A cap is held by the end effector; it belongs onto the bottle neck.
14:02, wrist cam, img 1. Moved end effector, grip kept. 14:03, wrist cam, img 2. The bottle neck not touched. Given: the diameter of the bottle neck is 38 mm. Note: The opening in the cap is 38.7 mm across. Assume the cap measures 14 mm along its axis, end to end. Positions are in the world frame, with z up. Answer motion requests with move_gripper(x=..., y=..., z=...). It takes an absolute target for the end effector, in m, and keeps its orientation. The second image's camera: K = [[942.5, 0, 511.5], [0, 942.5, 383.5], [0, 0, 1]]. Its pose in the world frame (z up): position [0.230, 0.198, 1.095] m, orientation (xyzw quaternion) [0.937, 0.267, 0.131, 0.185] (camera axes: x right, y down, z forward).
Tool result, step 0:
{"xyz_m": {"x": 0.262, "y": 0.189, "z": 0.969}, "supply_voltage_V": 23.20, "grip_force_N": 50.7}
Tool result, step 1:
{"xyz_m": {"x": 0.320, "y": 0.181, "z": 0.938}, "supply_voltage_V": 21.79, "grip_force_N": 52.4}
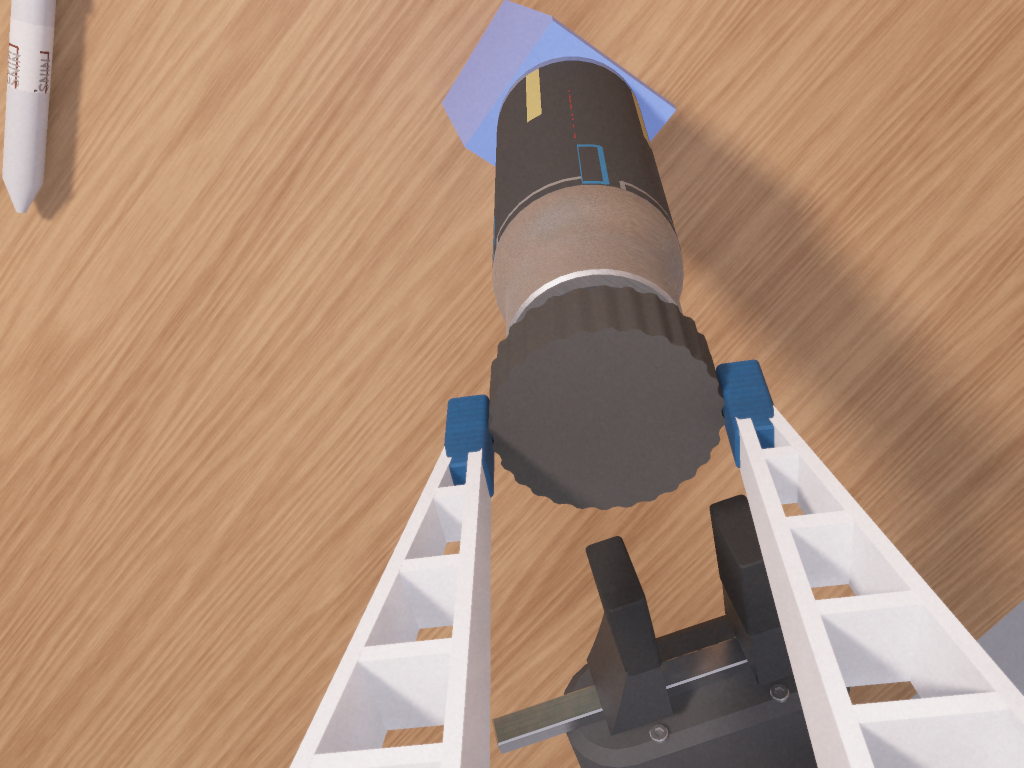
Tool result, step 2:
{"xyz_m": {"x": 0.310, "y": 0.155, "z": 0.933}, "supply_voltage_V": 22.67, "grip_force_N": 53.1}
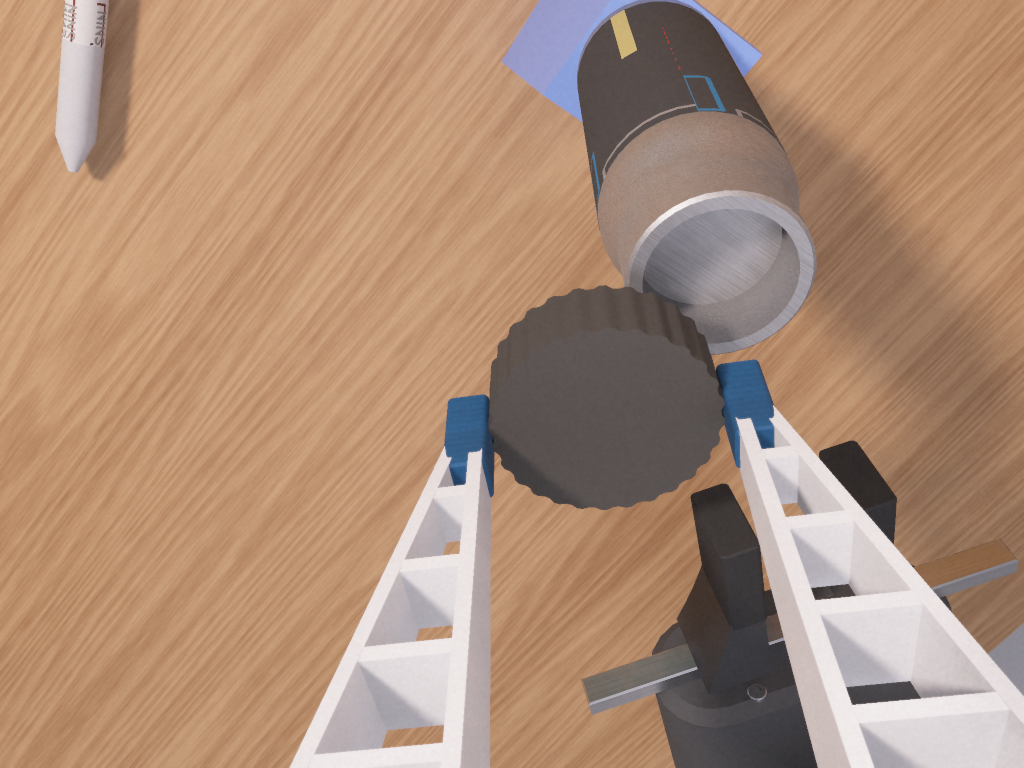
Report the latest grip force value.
53.1 N
